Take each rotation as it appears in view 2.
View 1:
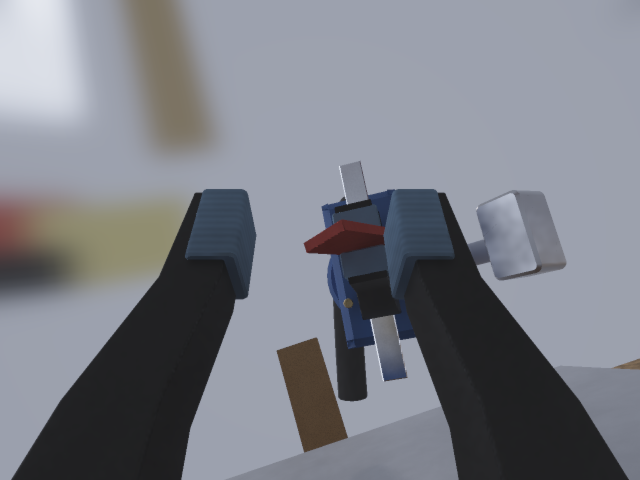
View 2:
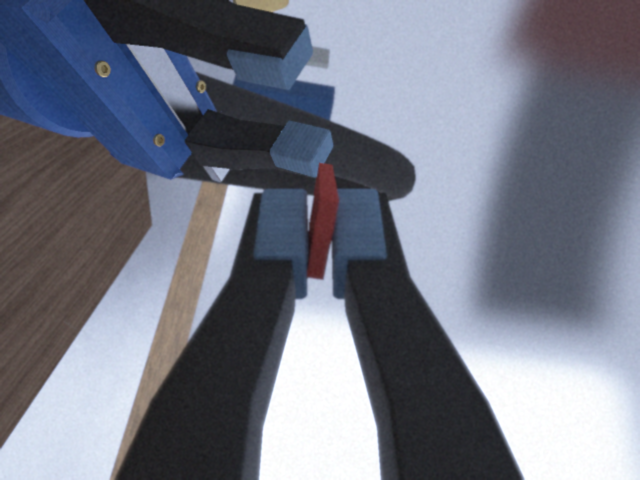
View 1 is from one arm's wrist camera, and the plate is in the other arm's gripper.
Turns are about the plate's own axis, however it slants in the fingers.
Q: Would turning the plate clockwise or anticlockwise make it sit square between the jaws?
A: anticlockwise

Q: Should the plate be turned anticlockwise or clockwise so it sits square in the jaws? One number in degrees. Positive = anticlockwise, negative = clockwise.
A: 9.6
